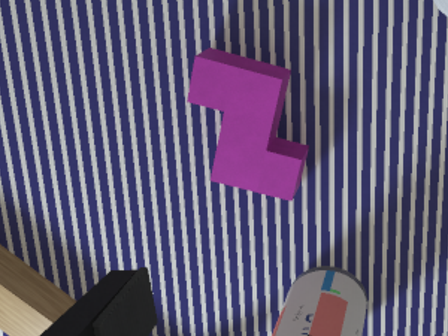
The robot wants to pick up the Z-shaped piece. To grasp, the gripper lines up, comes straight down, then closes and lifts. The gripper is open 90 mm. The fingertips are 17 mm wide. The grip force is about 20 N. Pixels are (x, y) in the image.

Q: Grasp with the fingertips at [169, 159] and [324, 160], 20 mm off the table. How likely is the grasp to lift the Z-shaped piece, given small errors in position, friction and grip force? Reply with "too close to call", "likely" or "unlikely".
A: too close to call
